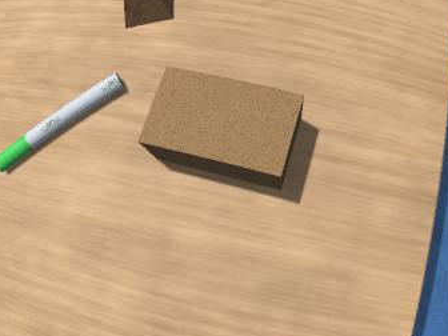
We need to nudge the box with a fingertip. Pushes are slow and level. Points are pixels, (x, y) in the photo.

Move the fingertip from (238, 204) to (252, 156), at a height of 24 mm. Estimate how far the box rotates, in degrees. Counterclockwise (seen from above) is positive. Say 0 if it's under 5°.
12
